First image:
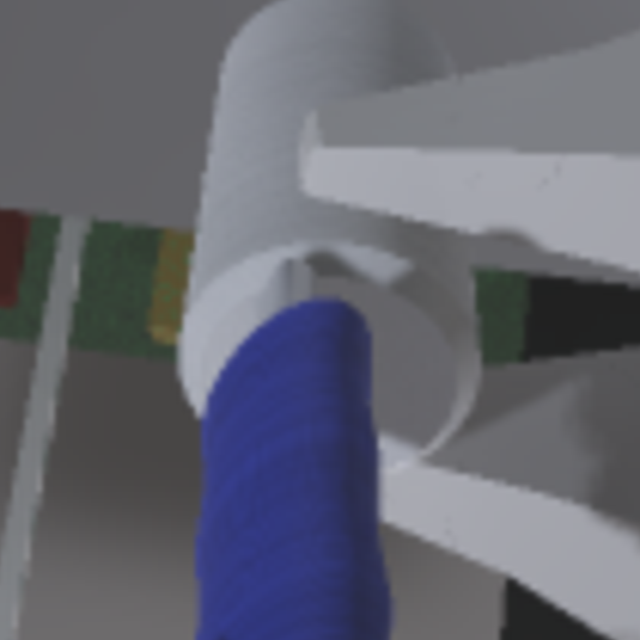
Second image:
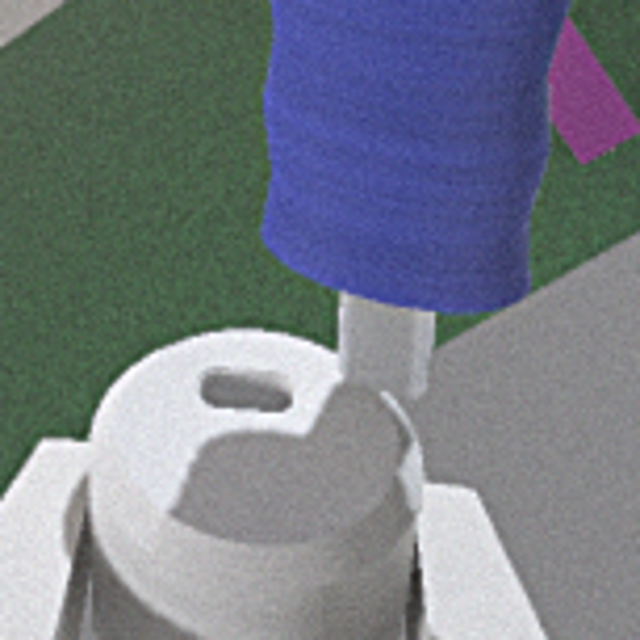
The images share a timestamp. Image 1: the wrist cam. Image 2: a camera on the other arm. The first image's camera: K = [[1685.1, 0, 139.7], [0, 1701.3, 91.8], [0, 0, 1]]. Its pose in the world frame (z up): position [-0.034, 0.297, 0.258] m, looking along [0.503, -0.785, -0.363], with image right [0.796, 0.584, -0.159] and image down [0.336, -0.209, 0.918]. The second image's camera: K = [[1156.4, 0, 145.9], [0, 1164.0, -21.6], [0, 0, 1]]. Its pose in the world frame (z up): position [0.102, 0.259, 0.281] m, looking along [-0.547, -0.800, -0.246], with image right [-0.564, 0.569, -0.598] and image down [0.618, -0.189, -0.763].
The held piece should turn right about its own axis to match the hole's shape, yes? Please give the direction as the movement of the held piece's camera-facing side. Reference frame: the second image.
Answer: Yes
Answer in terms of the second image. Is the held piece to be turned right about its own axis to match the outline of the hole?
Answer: Yes
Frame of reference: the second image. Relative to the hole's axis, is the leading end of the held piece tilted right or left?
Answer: Right
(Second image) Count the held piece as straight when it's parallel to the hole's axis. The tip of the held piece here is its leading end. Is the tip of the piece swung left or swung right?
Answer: It's swung right.
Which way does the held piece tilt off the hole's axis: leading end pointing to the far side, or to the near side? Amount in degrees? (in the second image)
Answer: 3° to the far side
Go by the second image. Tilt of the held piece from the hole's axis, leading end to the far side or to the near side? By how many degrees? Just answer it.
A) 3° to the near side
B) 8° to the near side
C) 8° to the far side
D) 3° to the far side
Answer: D
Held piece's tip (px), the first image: (284, 291)
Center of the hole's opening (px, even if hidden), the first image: (281, 382)
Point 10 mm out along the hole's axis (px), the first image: (275, 457)
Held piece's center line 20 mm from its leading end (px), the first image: (285, 456)
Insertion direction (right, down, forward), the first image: [0.12, -0.50, 0.86]
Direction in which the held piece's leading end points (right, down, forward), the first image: [0.07, -0.54, 0.84]
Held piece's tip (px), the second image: (382, 375)
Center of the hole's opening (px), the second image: (246, 389)
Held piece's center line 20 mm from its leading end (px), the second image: (396, 186)
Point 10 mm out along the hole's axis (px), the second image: (251, 296)
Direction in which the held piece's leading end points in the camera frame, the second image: [0.03, 0.89, 0.45]
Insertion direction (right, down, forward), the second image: [-0.01, 0.92, 0.40]
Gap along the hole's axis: 1.7 mm
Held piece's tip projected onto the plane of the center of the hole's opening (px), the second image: (380, 391)
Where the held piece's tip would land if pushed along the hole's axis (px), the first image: (284, 279)
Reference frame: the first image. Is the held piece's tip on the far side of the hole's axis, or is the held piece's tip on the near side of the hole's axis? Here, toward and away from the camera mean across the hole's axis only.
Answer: Near side
